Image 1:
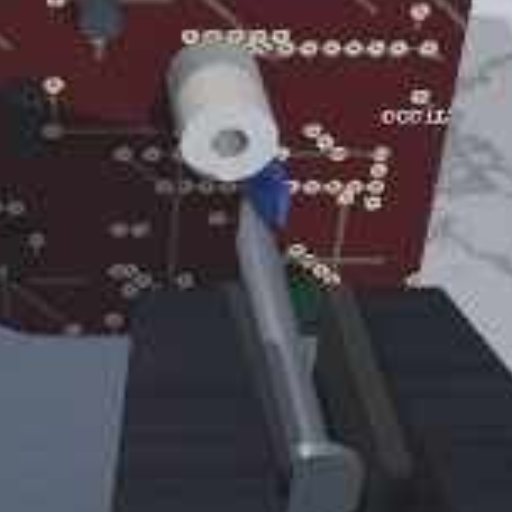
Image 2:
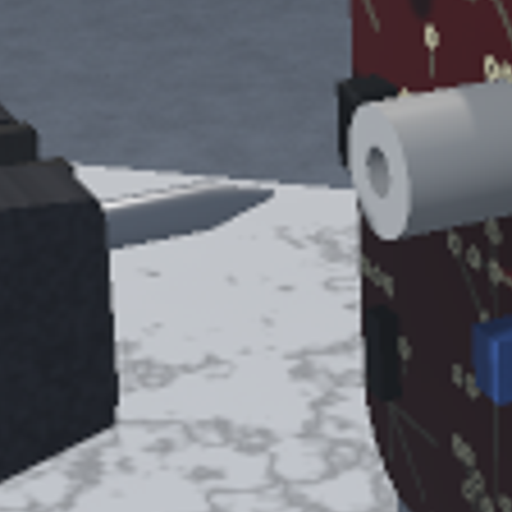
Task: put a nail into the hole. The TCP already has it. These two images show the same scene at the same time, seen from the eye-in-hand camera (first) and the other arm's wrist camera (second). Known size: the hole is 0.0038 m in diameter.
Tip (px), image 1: (244, 201)
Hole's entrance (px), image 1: (229, 142)
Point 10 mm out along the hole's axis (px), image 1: (248, 215)
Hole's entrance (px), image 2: (378, 171)
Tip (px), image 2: (273, 192)
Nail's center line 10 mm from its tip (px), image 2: (137, 219)
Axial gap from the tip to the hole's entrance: 8.1 mm
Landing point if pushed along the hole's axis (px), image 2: (378, 172)
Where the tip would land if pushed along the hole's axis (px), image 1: (229, 143)

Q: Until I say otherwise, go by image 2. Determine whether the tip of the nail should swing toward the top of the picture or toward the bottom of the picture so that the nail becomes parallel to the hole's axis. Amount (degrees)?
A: 0 degrees

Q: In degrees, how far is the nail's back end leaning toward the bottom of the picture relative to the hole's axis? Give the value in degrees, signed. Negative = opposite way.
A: 0
